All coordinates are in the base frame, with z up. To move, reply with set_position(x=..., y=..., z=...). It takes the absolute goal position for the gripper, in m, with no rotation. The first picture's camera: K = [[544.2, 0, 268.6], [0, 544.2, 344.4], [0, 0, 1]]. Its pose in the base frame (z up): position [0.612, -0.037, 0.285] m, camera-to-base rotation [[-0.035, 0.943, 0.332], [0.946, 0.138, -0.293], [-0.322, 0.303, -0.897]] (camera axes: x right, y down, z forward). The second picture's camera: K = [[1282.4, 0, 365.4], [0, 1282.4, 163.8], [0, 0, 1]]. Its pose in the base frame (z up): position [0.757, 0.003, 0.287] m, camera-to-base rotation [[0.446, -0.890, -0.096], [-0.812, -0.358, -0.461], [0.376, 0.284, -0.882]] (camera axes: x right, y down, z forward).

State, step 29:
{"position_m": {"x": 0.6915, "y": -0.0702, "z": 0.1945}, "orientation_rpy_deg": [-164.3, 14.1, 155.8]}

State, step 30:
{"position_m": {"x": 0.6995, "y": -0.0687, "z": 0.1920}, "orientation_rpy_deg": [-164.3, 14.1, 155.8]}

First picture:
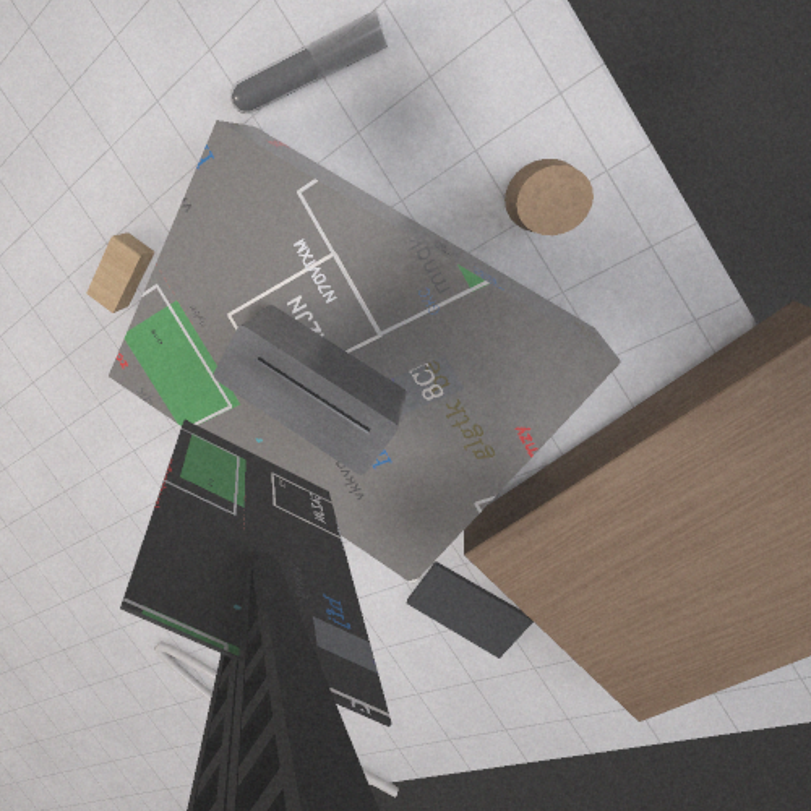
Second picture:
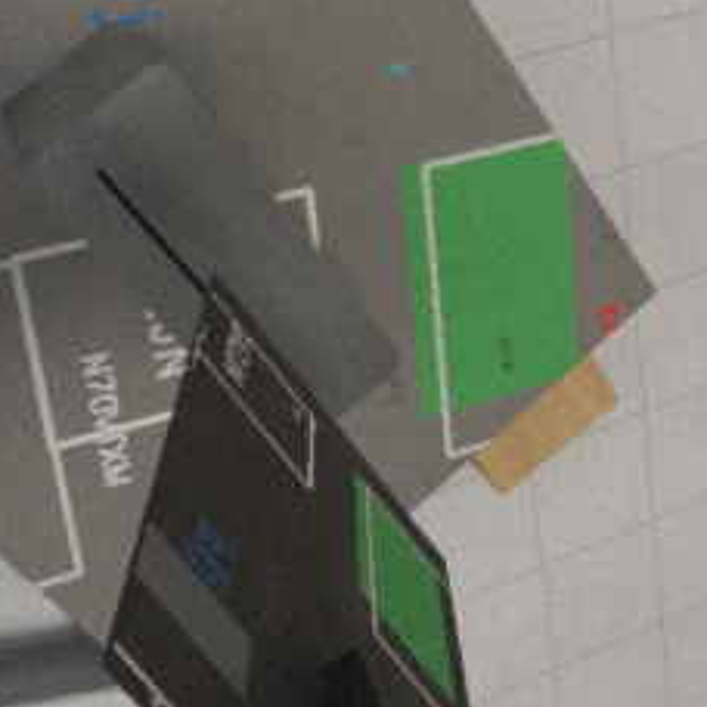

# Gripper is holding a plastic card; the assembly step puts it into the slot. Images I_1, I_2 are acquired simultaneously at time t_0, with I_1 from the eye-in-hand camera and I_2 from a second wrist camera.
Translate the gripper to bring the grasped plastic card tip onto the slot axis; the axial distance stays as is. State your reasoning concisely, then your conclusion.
Now at {"x": 0.6995, "y": -0.0687, "z": 0.1920}
Move by {"x": -0.0016, "y": 0.0052, "z": 0.0000}
x: 0.6995 - 0.0016 = 0.6979
y: -0.0687 + 0.0052 = -0.0635
z: 0.1920 + 0.0000 = 0.1920
Answer: set_position(x=0.6979, y=-0.0635, z=0.1920)

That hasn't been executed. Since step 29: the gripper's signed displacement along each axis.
{"x": 0.0080, "y": 0.0015, "z": -0.0025}

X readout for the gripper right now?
0.6995
